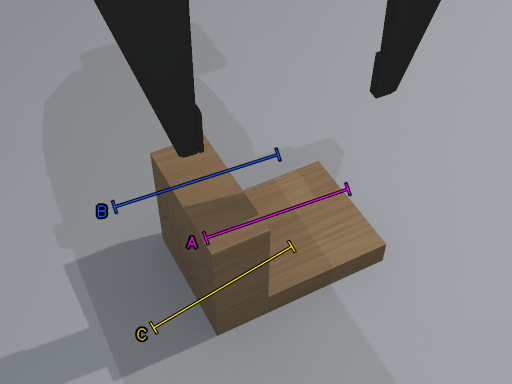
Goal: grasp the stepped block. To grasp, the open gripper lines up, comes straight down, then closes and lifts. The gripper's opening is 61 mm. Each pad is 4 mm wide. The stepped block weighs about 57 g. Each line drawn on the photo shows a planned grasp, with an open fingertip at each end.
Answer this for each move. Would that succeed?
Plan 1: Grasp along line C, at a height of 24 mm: Yes
